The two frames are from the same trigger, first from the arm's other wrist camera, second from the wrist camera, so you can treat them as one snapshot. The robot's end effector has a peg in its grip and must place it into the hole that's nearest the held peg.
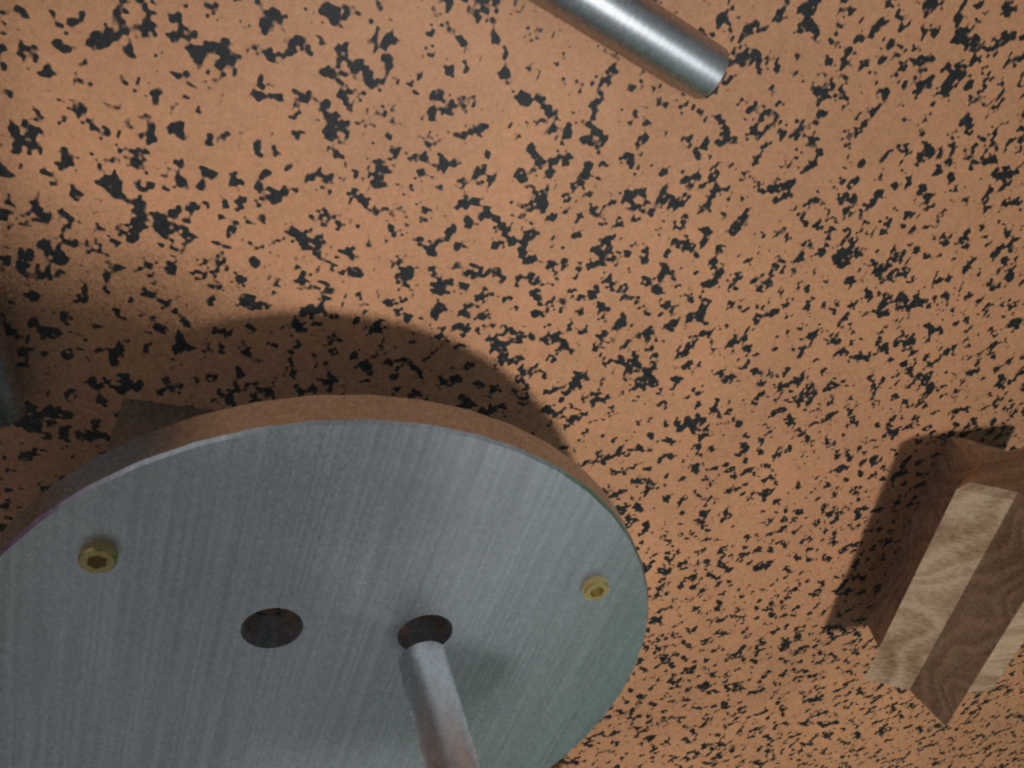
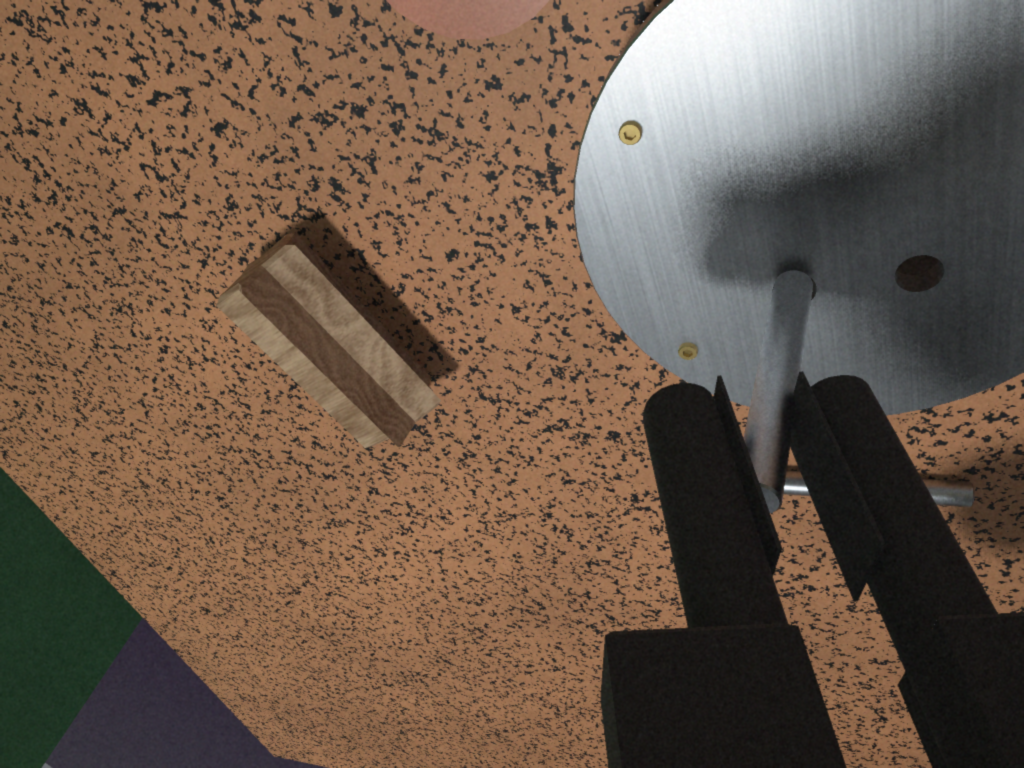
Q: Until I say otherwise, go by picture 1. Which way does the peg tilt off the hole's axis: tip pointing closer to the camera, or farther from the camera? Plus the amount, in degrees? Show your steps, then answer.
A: Tip at (421, 654)
10 mm back along its center line: (438, 719)
If it were straight, that would be at (431, 718)
The difference has a component of 2.4 px farther from the camera
At about 4.44 px/mm, that's 2.4 / 4.44 = 0.5 mm
Its tail end leans asin(0.5 / 10) = 3° that way, so its tip points closer to the camera
Answer: Closer, 3 degrees

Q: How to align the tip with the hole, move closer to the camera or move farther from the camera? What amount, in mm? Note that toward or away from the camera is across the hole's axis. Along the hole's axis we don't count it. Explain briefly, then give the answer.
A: Picture 1: tip at (421, 654), hole at (425, 633)
Picture 2: tip at (793, 284), hole at (794, 290)
Let g be the gap along the axis, d the offset away from picture 1's camera, and s the offset to the right in picture 1
s ≈ -1.0 mm
In picture 1 it looks 2.6 mm out along the axis: 0.79 g + 0.61 d = 2.6
In picture 2 it looks -1.1 mm out along the axis: 0.58 g - 0.72 d + 0.38 s = -1.1
Solving: g = 1.6 mm, d = 2.3 mm
Answer: Closer, 2.3 mm

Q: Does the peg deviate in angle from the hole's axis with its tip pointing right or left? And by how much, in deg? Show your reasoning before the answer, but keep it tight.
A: Tip at (421, 654)
10 mm back along its center line: (438, 719)
If it were straight, that would be at (431, 718)
The difference has a component of 6.7 px right
At about 7.83 px/mm, that's 6.7 / 7.83 = 0.9 mm
Its tail end leans asin(0.9 / 10) = 5° that way, so its tip points left
Answer: Left, 5 degrees

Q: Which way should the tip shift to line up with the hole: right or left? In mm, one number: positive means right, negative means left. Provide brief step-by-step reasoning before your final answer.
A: Tip at (421, 654), hole at (425, 633)
Gap along the axis ≈ 1.6 mm
Pushed straight in, it lands at (419, 645)
Its miss has a component of 7.5 px left
Scale that way ≈ 7.2 px/mm
Offset = 7.5 / 7.2 = 1.0 mm
Answer: 1.0
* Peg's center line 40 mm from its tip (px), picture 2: (767, 437)
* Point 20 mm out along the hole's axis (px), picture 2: (795, 358)
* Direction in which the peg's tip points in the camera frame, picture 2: [0.35, -0.66, 0.67]
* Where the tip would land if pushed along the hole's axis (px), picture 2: (793, 279)
